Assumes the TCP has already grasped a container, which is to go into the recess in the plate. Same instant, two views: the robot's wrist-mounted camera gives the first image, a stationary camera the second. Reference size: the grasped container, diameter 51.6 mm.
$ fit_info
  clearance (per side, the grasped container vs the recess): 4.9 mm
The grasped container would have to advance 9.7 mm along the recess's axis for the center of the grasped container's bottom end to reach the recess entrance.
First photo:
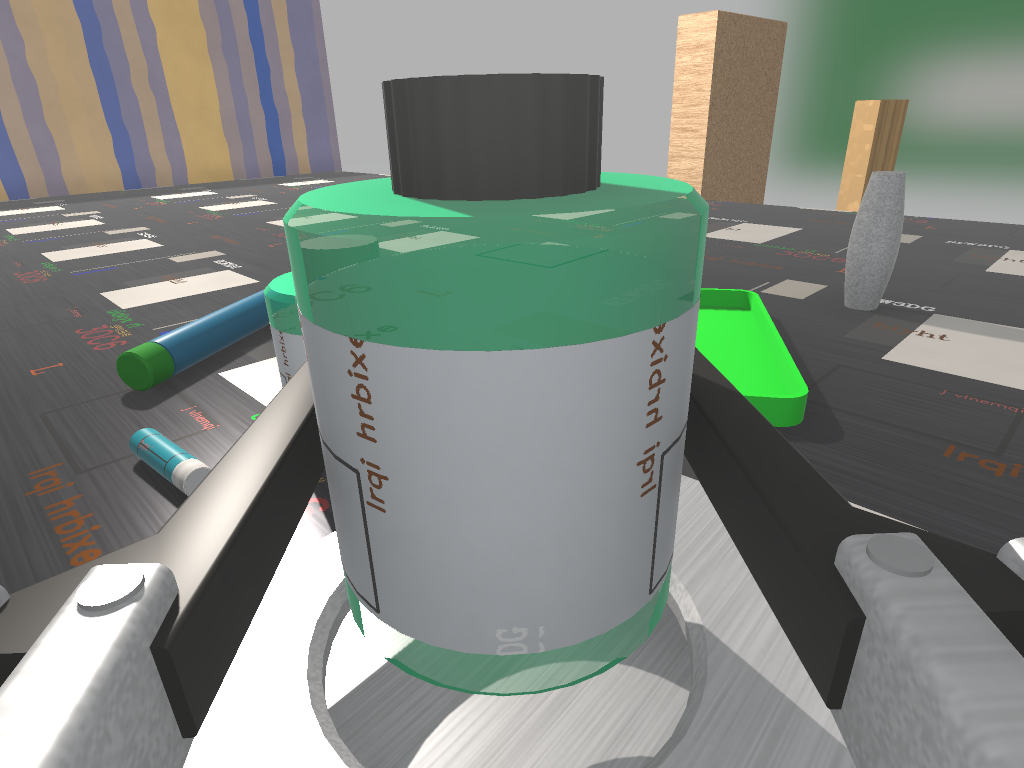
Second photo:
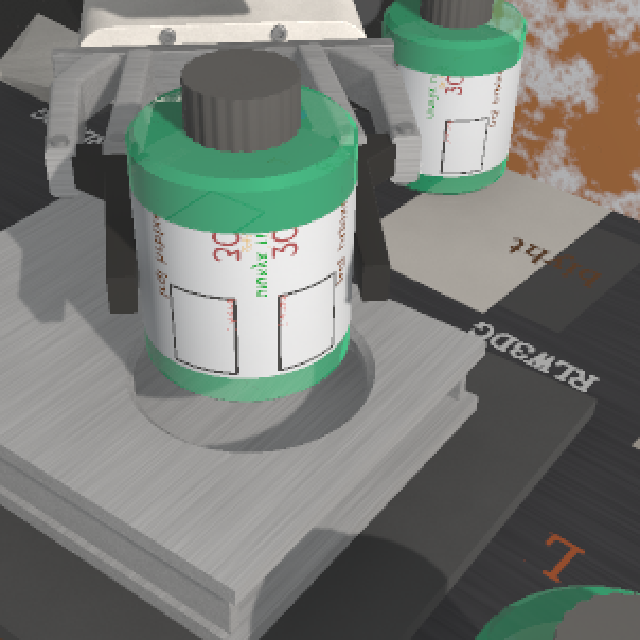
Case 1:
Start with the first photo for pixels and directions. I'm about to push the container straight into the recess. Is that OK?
Yes. It's lined up and straight, so guide it straight in.
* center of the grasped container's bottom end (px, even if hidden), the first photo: [508, 568]
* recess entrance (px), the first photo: [507, 620]
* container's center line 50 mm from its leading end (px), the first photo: [499, 270]
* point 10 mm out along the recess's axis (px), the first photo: [505, 573]
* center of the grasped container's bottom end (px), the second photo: [247, 340]
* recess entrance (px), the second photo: [250, 365]
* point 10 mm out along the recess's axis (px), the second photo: [249, 335]
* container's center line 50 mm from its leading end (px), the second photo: [243, 166]
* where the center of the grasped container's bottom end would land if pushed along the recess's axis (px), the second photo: [248, 369]
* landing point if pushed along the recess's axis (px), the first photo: [510, 613]
